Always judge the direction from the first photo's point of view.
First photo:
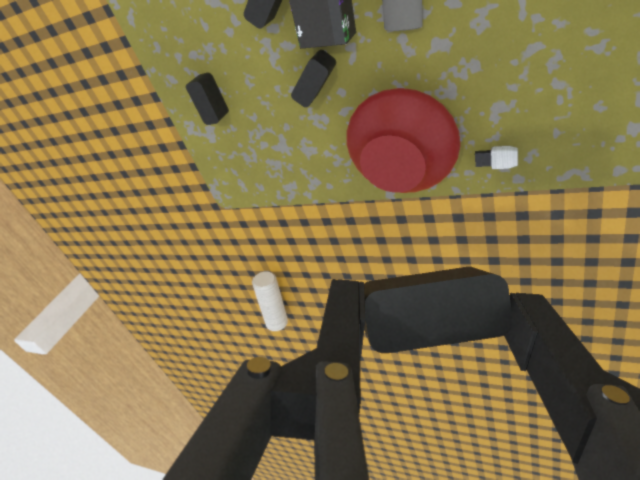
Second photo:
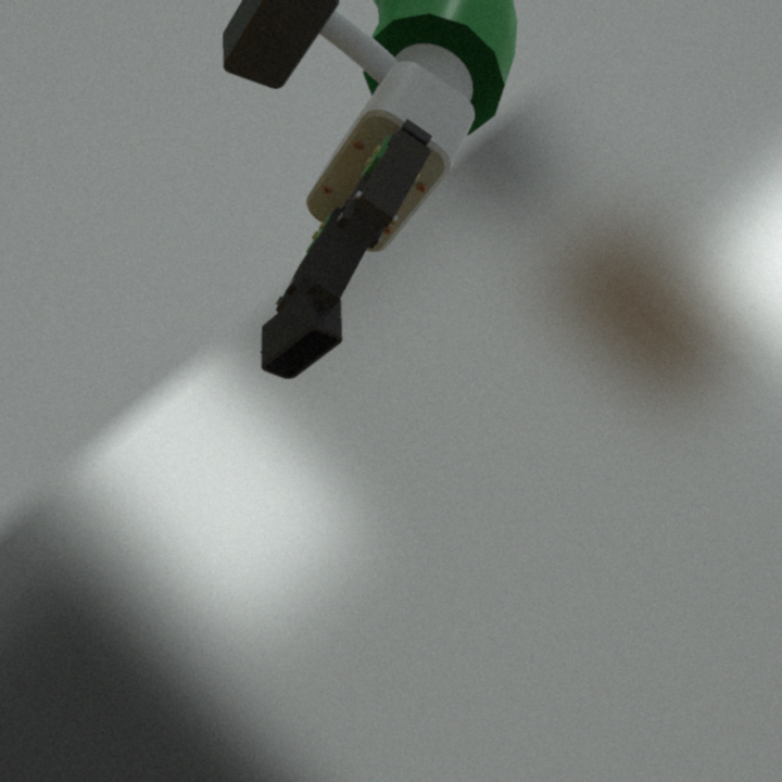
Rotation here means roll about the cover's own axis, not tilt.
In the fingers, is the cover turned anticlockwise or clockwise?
Anticlockwise
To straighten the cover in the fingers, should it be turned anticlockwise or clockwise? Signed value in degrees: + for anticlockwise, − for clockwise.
-12
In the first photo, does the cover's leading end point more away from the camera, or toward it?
Away
